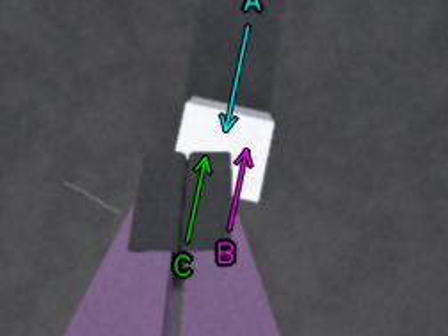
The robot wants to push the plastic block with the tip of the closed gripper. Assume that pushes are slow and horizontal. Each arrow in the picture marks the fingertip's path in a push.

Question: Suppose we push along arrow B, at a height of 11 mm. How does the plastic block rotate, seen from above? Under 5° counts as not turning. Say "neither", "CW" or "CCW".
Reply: CCW
